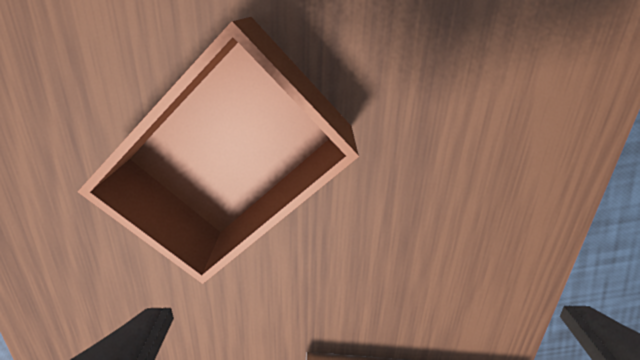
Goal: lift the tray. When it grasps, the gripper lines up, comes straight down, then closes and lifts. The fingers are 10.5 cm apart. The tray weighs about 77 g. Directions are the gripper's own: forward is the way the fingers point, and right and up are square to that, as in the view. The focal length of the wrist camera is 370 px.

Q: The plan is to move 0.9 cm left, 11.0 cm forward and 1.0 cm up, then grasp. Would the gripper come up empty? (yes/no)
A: no

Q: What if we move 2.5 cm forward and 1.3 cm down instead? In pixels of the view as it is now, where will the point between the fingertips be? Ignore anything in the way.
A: (356, 284)

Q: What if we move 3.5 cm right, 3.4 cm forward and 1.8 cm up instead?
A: (462, 193)

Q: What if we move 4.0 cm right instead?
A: (514, 310)

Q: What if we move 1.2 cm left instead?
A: (320, 311)
